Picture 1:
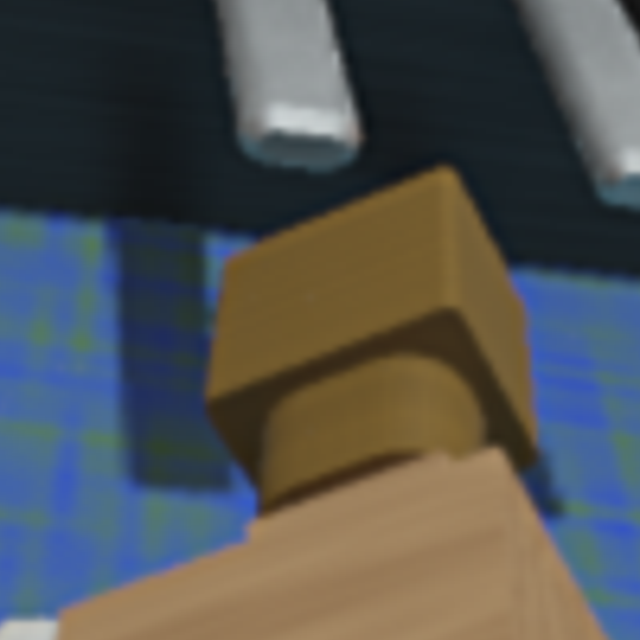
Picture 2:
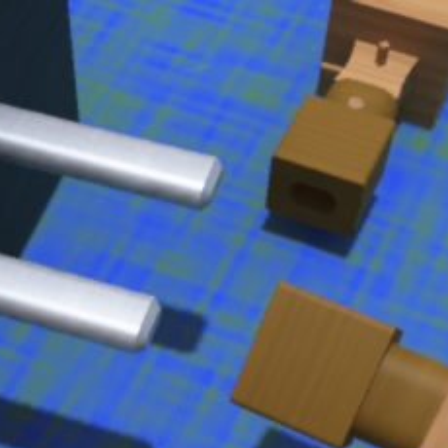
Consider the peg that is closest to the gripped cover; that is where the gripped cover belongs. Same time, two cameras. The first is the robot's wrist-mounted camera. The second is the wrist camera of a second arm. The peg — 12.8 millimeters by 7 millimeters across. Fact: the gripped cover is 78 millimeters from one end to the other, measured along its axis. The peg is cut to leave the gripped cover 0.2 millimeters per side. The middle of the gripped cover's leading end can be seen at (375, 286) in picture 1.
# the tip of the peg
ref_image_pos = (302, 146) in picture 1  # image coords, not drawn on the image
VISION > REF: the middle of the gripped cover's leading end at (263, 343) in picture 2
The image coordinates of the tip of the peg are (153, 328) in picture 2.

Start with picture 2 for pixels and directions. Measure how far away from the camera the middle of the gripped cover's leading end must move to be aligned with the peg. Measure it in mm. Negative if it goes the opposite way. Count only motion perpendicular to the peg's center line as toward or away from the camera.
-5.1

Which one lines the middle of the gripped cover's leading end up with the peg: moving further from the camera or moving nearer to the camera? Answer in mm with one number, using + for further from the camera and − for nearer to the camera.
-5.1

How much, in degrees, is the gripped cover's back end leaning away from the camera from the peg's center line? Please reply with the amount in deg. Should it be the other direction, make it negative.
-6

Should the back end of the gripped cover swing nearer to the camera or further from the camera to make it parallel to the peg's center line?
further

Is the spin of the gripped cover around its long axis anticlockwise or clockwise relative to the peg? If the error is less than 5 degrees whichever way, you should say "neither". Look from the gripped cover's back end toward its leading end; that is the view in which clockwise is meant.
anticlockwise

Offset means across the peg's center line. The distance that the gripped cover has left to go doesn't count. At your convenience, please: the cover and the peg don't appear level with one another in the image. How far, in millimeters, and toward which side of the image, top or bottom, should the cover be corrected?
Toward the bottom, 2.9 mm
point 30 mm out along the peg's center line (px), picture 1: (339, 315)
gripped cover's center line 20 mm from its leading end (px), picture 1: (372, 410)
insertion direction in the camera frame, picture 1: [-0.14, -0.50, 0.85]
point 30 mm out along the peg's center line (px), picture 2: (300, 369)
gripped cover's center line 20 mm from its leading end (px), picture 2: (356, 383)
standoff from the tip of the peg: 21.1 mm
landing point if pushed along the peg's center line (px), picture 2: (162, 315)
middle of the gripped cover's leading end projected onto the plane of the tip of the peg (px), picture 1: (346, 171)

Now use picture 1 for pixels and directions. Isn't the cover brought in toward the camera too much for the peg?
No

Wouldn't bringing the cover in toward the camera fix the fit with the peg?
Yes
